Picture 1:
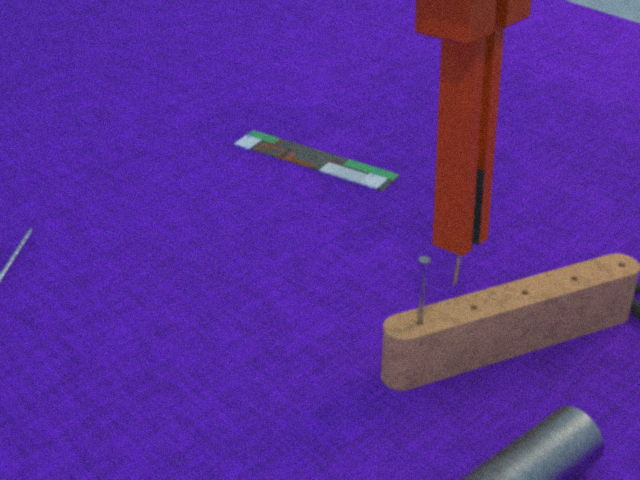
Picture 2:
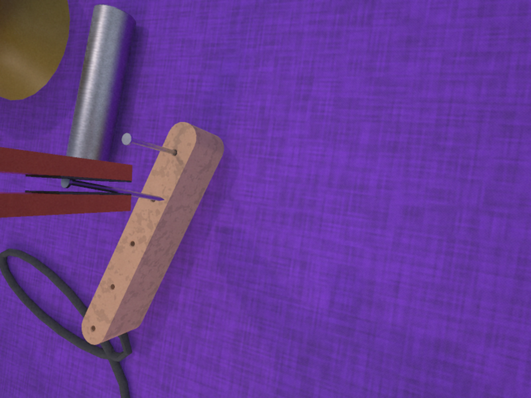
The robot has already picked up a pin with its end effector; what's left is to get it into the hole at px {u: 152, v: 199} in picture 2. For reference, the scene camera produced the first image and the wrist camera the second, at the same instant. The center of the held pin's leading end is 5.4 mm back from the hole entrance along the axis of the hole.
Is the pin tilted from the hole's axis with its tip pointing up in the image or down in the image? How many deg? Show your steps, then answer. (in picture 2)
Tip at [164, 199]
30 mm back along its center line: [110, 189]
If it were straight, that would be at [116, 196]
The difference has a component of 6.2 px up in the image
At about 2.53 px/mm, that's 6.2 / 2.53 = 2.5 mm
Its back end leans asin(2.5 / 30) = 5° that way, so its tip points down in the image
Final answer: 5° down
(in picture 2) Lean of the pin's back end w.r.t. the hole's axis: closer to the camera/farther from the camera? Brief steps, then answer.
If it were straight, the pin would be seen about 37° from end-on
It's seen about 44° from end-on
Its back end leans 44 - 37 = 7° farther from the camera, so its tip points closer to the camera
Final answer: farther
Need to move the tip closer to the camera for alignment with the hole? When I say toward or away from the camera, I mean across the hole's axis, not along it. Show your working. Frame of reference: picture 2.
Picture 2: tip at [164, 199], hole at [152, 199]
Picture 1: tip at [453, 286], hole at [473, 307]
Let g be the gap along the axis, d the offset away from picture 2's camera, and s the offset downward in picture 2
s ≈ -0.1 mm
In picture 2 it looks -5.2 mm out along the axis: 0.63 g + 0.78 d = -5.2
In picture 1 it looks 7.7 mm out along the axis: 0.79 g - 0.32 d + 0.53 s = 7.7
Solving: g = 5.4 mm, d = -11.0 mm
Final answer: no
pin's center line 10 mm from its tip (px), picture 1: [456, 269]
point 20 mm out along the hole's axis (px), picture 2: [123, 196]
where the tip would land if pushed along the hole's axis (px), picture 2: [171, 200]
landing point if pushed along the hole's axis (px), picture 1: [452, 296]
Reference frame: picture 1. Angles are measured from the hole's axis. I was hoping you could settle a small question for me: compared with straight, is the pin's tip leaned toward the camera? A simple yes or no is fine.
No
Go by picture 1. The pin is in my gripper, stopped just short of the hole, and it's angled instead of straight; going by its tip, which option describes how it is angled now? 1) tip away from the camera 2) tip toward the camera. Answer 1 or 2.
1
